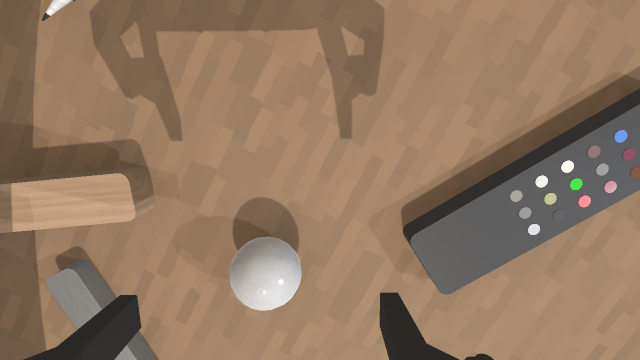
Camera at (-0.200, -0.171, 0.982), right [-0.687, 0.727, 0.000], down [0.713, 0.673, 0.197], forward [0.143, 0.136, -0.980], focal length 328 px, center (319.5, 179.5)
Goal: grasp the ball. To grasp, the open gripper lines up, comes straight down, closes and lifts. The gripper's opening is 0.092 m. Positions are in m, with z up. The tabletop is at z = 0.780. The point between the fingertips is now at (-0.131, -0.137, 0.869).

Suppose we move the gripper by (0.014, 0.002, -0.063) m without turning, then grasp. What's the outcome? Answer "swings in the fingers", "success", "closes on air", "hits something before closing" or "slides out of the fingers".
success

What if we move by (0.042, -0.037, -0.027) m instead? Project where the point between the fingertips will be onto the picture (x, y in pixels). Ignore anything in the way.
(149, 286)

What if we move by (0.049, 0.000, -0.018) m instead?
(196, 356)

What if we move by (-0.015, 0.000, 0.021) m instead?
(279, 318)

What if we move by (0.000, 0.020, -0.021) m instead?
(301, 310)

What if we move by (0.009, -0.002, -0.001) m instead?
(239, 320)

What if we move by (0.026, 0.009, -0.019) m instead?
(243, 335)

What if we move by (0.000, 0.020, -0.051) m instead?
(303, 278)
